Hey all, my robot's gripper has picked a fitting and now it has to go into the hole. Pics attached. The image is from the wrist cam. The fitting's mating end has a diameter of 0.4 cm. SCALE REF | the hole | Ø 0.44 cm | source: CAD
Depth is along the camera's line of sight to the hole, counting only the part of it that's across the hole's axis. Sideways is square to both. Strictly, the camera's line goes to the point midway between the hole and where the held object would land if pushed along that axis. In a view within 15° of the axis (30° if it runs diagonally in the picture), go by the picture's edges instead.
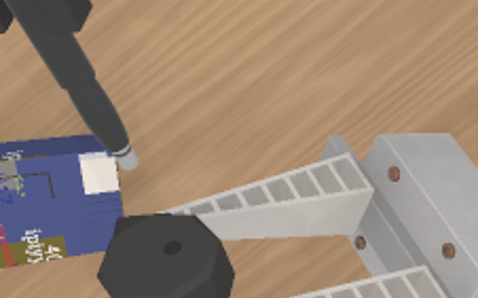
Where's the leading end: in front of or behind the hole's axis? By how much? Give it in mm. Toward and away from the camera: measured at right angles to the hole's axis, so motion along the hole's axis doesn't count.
1.2 mm behind
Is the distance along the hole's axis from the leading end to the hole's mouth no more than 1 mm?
No
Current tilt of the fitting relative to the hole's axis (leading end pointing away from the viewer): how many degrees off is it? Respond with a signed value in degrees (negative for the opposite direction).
+3.1
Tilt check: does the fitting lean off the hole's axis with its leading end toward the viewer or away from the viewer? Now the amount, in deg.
3.1° away
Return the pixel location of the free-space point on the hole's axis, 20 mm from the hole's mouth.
(144, 193)
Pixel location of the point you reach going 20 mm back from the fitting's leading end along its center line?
(89, 97)
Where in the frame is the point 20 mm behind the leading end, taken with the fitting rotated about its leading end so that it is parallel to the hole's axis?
(92, 92)
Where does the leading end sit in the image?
(129, 163)
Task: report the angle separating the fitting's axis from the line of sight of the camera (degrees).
46.5
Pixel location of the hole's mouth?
(172, 247)
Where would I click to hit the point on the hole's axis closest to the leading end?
(130, 167)
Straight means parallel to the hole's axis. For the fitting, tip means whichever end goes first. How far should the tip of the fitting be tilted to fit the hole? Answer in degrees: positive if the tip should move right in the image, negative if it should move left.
-2.8°
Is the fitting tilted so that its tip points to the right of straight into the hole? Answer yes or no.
yes
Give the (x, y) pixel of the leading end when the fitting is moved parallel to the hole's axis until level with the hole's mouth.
(172, 244)
